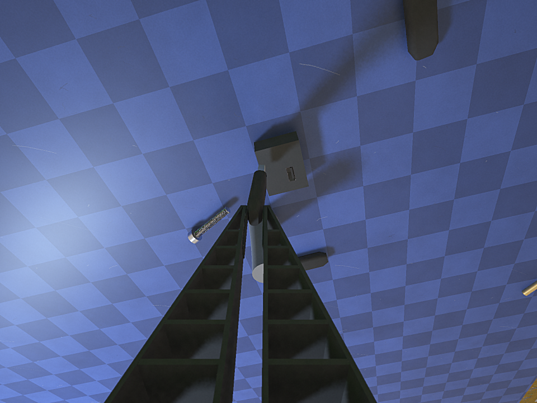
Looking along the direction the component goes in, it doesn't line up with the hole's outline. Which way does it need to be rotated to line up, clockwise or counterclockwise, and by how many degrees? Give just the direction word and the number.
counterclockwise 15
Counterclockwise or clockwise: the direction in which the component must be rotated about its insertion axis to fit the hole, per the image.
counterclockwise
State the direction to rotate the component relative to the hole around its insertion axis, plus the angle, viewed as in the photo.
counterclockwise, 15°
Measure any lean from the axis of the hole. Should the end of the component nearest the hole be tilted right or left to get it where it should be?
left
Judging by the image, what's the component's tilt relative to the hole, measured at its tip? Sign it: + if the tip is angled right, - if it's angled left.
7°
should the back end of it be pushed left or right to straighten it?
right
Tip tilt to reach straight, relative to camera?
7° toward the camera.
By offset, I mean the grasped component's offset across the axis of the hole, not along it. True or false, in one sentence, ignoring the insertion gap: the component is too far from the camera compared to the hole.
False, it is not too far from the camera.
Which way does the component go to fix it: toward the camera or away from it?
Away from the camera, 11 mm.
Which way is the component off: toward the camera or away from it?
Toward the camera, 11 mm.
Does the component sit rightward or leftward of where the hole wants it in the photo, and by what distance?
Leftward, 20 mm
